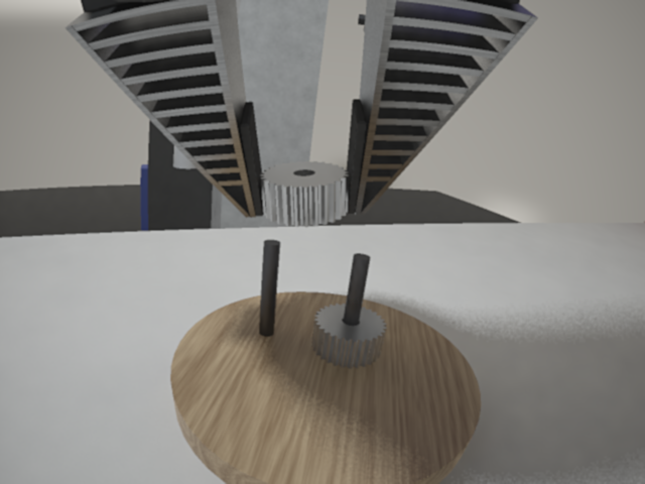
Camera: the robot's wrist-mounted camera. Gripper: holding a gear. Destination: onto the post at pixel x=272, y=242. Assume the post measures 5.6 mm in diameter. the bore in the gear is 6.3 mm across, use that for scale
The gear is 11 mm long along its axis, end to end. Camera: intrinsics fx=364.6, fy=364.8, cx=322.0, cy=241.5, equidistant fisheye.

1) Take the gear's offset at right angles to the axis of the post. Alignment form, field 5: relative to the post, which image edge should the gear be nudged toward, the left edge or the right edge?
Left edge
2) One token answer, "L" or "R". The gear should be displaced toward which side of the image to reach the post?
L
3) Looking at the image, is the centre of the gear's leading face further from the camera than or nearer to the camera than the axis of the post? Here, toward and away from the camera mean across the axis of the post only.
nearer
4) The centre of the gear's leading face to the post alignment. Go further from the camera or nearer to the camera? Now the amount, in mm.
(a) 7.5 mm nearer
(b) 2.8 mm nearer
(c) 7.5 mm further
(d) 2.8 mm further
c
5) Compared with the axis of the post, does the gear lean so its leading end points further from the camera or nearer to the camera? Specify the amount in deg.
further, 9.3°
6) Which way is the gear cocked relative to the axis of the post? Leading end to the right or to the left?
right
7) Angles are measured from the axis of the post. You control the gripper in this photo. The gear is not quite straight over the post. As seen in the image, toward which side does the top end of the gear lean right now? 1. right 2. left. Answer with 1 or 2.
2
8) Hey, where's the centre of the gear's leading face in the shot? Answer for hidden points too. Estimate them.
[305, 208]
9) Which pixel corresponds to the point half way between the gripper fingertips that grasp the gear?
[305, 202]
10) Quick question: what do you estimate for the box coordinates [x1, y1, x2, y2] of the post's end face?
[263, 239, 280, 245]
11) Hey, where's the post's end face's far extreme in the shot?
[272, 239]
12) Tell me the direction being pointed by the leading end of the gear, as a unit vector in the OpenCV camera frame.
[0.01, 0.88, 0.48]
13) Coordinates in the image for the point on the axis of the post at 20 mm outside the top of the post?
[277, 180]
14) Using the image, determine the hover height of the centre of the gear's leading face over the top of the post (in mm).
13.9 mm
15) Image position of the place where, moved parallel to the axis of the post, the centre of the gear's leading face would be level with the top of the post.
[300, 253]
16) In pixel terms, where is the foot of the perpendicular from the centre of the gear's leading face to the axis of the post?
[275, 200]
